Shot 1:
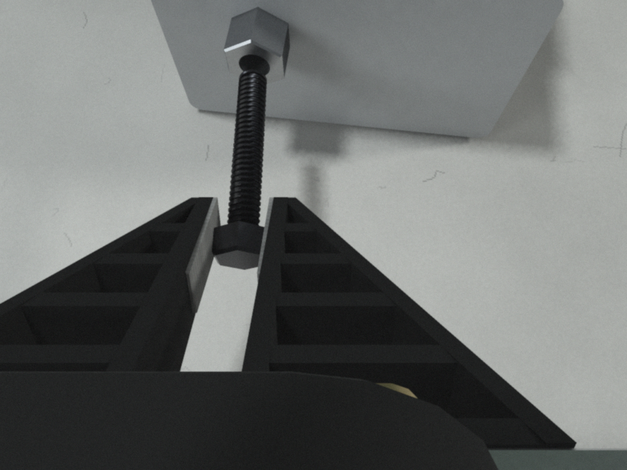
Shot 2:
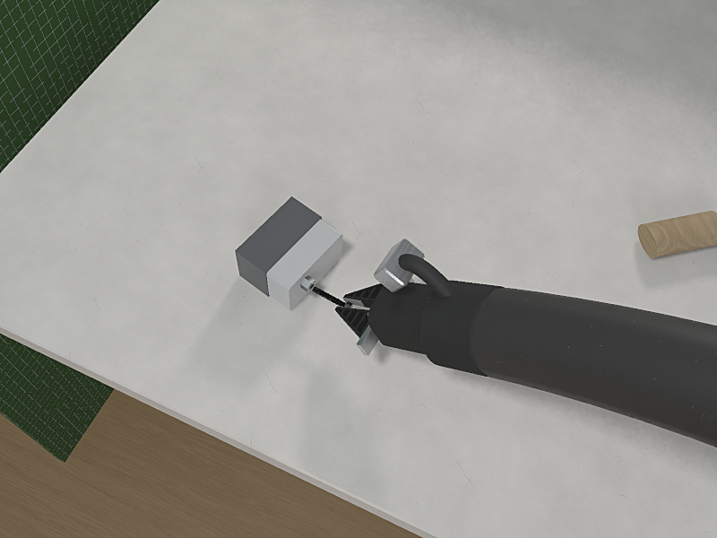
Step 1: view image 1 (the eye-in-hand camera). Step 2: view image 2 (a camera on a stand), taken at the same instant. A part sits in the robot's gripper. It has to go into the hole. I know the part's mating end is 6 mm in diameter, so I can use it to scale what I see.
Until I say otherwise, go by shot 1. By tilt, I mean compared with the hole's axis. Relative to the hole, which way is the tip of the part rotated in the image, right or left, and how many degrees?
Left, 6 degrees
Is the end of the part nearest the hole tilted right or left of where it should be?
left
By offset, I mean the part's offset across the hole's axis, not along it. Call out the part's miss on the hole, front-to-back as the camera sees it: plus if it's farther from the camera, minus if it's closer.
+1 mm
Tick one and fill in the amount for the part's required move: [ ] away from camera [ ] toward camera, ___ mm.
Toward camera, 1 mm
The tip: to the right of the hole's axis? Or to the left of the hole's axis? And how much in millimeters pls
0 mm
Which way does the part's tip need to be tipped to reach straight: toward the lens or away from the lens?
Toward the lens, by 4°.
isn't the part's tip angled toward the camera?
no
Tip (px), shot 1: (253, 78)
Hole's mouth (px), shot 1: (254, 65)
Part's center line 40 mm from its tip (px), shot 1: (241, 256)
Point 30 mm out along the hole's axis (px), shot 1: (227, 193)
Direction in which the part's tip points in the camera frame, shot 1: [0.00, -0.91, 0.41]
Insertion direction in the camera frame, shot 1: [0.12, -0.92, 0.38]
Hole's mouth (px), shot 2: (311, 286)
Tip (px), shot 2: (313, 288)
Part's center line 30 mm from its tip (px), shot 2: (340, 303)
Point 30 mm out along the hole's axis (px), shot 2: (336, 304)
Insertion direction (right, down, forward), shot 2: [-0.79, -0.55, 0.27]
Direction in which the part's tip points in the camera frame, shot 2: [-0.86, -0.45, 0.24]
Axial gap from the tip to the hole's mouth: 2 mm
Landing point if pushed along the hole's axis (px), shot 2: (311, 287)
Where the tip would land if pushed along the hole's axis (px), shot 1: (254, 70)
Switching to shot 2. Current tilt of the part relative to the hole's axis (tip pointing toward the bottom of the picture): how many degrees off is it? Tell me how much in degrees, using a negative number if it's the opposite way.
7
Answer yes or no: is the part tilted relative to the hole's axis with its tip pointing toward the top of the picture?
No
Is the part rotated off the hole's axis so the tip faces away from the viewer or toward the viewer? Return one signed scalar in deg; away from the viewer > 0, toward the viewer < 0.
-1
